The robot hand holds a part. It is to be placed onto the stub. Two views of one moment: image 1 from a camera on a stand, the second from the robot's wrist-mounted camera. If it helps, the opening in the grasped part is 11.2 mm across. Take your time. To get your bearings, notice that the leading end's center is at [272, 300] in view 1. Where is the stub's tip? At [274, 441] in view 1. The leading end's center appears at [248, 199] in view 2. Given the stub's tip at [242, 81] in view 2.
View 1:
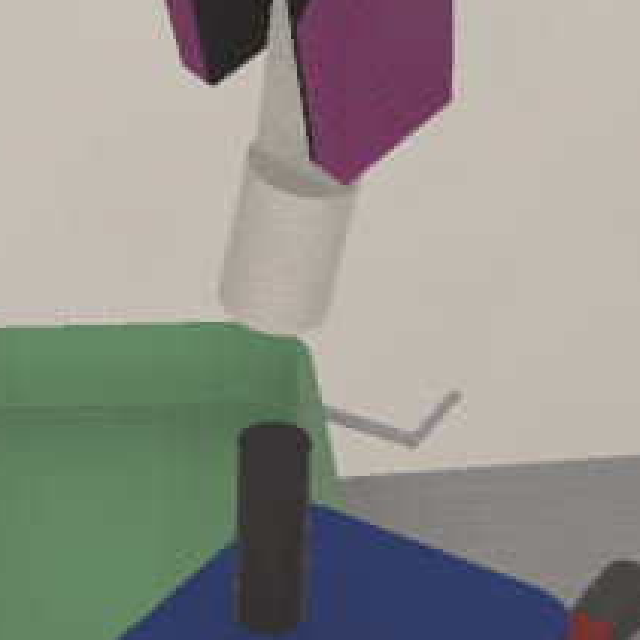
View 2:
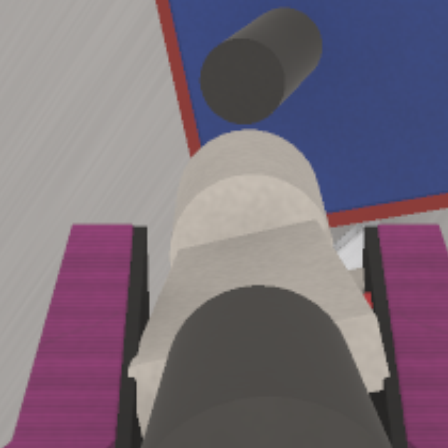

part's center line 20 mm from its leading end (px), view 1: [301, 175]
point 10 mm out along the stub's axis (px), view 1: [276, 379]
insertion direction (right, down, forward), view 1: [-0.04, 0.86, 0.50]
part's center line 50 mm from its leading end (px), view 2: [258, 359]
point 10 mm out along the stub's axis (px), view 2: [224, 96]
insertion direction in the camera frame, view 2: [0.21, -0.11, 0.97]
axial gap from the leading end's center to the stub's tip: 28 mm
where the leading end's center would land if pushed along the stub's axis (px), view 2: [293, 144]
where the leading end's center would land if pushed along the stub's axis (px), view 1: [267, 479]
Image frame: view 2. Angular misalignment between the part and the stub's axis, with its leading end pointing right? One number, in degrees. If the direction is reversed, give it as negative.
-12
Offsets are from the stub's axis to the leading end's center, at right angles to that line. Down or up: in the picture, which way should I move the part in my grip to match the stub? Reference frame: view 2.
up
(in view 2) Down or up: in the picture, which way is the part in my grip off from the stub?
down
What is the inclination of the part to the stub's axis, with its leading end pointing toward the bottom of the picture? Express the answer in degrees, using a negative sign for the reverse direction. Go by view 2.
1
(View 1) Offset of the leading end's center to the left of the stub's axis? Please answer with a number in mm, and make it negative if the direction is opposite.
1
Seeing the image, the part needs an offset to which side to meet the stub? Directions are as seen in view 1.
The right
